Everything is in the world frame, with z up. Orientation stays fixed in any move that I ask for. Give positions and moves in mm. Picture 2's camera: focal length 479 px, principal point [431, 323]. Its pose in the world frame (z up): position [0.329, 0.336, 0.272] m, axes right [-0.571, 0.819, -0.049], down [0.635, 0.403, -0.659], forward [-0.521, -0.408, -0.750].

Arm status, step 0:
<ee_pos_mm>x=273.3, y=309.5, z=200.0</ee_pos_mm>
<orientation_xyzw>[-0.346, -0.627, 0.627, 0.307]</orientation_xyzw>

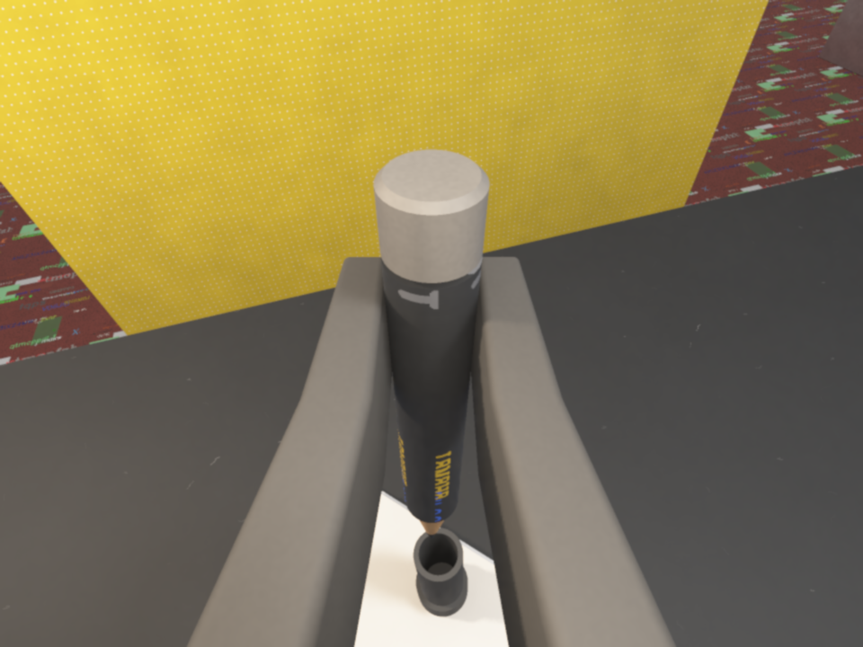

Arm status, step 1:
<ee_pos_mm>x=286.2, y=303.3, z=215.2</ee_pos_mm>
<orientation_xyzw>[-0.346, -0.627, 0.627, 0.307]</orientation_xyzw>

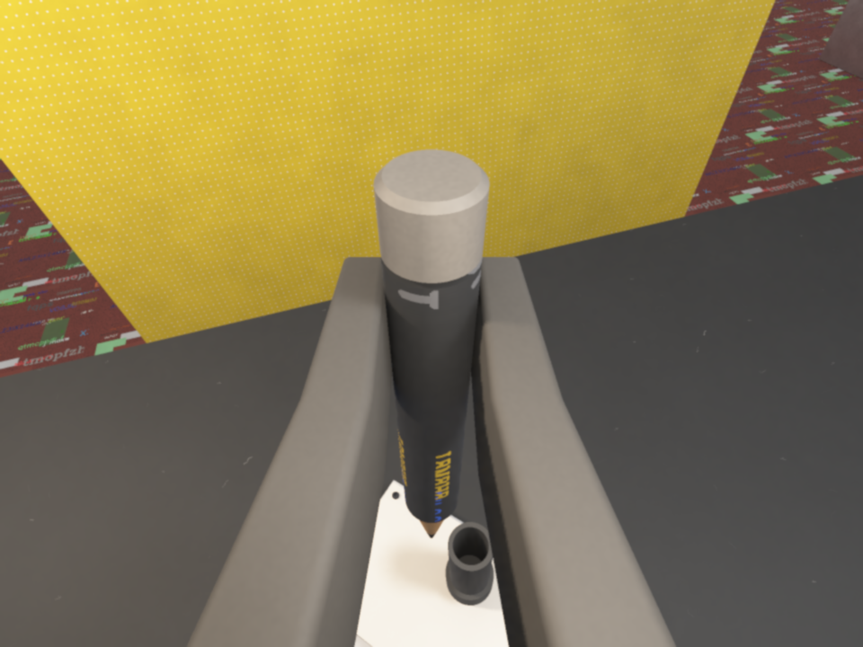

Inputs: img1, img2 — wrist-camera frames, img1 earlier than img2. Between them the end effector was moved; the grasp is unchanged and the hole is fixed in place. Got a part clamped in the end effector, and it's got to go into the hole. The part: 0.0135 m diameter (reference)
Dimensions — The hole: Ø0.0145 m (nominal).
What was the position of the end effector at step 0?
x=273.3, y=309.5, z=200.0
